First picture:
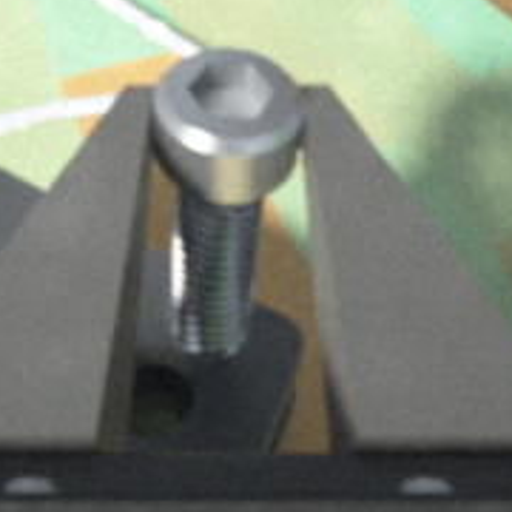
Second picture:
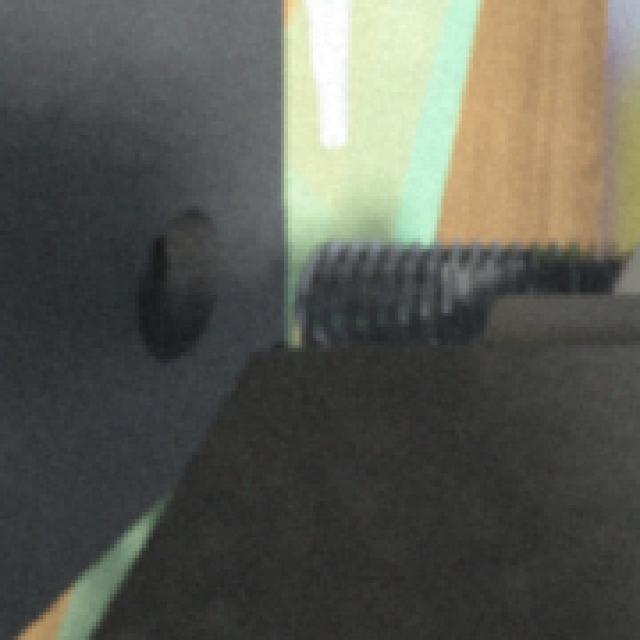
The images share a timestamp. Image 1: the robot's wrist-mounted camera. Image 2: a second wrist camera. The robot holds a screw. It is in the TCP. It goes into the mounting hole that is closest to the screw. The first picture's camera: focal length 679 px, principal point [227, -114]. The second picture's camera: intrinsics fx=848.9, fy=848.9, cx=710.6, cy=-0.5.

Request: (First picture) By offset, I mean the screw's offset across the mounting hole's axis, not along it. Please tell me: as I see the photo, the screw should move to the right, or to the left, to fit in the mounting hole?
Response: To the left
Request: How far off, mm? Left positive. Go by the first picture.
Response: -10.6 mm
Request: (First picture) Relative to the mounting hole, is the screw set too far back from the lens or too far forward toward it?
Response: Too far back from the lens, 6.3 mm.
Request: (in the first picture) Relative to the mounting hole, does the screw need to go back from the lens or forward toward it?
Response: Forward toward the lens, 6.3 mm.
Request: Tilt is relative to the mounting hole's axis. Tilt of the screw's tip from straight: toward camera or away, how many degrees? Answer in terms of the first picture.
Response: Toward, 2°
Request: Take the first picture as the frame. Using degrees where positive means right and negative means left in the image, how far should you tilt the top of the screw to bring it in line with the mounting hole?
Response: -2°
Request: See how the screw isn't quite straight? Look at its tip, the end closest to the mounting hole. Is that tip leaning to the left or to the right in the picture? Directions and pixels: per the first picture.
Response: Left
